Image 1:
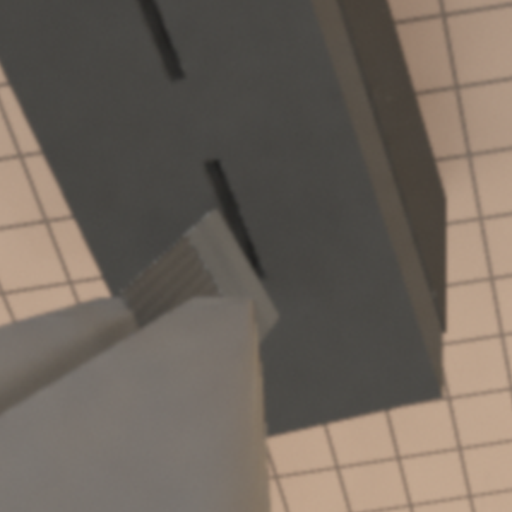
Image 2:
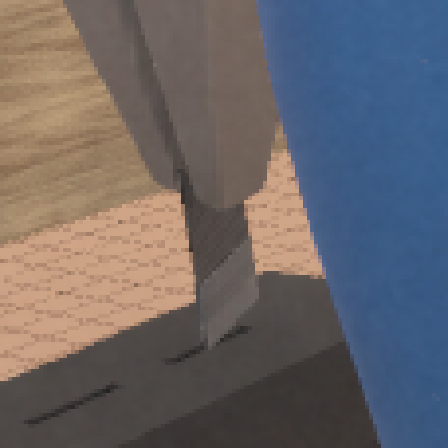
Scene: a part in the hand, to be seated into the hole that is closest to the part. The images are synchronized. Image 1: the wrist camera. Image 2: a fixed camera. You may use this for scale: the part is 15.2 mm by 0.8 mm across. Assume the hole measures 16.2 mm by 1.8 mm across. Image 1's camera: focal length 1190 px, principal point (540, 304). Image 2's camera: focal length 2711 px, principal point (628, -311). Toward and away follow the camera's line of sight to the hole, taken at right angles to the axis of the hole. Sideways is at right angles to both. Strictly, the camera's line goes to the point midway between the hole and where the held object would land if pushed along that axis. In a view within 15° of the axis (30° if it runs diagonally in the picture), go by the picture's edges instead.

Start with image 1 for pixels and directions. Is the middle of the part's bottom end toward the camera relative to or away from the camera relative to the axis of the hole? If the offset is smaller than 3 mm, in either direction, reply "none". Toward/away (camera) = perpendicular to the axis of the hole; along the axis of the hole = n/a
away
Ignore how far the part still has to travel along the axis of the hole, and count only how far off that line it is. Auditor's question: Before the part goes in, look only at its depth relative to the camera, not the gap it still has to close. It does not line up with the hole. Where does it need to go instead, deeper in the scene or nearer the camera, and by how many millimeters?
Nearer the camera, 4.2 mm
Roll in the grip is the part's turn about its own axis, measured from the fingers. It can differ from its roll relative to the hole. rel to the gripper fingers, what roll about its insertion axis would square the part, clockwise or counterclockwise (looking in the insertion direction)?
clockwise
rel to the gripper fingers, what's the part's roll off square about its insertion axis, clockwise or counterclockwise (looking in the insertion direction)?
counterclockwise
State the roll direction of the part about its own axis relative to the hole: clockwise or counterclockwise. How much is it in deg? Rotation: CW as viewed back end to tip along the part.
counterclockwise, 13°
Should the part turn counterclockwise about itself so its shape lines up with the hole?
no
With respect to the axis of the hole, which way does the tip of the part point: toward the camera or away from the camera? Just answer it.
away
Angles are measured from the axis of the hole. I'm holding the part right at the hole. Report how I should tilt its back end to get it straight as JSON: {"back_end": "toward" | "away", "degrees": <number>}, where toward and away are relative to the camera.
{"back_end": "away", "degrees": 5}
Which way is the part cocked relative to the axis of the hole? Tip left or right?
right
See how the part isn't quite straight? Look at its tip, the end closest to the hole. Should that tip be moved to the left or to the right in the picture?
Left
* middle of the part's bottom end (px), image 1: (245, 264)
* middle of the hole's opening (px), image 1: (235, 221)
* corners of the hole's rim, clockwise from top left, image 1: (203, 163), (218, 159), (265, 277), (251, 280)
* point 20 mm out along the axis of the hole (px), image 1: (206, 306)
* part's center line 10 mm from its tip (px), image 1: (219, 294)
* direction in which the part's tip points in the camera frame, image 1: [0.07, -0.37, 0.93]
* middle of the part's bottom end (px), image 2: (232, 322)
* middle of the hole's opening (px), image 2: (208, 344)
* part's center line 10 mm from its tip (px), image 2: (222, 260)
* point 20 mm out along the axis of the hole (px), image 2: (195, 206)
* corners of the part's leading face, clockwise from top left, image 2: (255, 295), (259, 296), (209, 350), (204, 349)
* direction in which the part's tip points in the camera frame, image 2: [0.10, 0.95, 0.28]
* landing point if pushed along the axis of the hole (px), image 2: (233, 333)
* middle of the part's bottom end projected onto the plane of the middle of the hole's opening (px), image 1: (247, 257)
